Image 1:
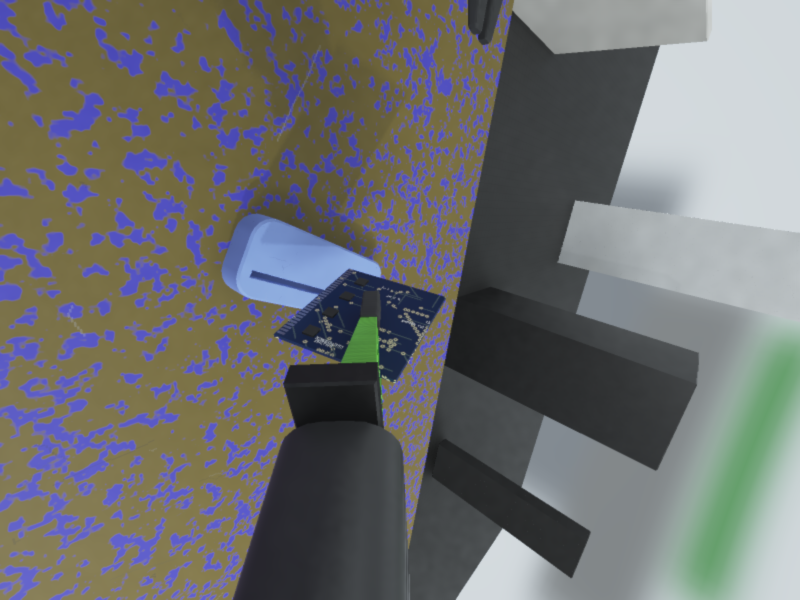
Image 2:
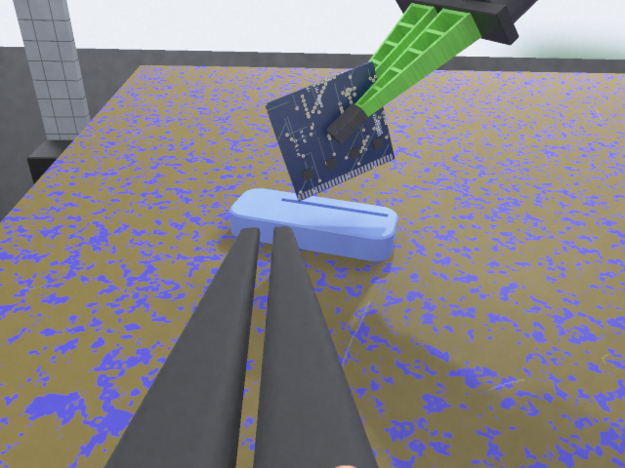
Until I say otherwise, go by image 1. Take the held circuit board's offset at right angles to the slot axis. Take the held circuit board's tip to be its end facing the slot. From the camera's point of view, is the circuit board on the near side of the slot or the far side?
The near side.

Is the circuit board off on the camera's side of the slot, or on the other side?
the camera's side

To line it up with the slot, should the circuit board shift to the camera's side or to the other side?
the other side

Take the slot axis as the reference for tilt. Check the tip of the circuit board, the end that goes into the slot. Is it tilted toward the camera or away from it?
Toward the camera

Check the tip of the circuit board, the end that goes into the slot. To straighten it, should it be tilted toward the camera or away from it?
Away from it

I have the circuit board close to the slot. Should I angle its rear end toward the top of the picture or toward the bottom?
Bottom

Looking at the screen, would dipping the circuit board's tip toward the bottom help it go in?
No

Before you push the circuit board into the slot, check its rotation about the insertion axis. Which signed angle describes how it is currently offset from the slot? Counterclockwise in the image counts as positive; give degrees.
+37°

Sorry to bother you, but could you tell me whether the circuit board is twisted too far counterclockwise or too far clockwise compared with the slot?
Counterclockwise

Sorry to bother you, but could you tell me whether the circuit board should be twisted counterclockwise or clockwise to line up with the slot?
Clockwise
